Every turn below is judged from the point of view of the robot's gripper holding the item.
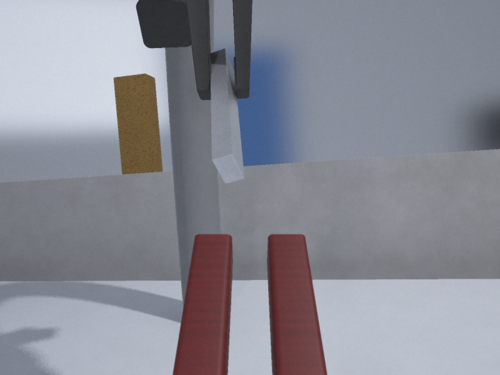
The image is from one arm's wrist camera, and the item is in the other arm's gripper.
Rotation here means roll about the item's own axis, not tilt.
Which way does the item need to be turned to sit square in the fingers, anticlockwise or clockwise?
Anticlockwise

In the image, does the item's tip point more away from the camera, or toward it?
Toward
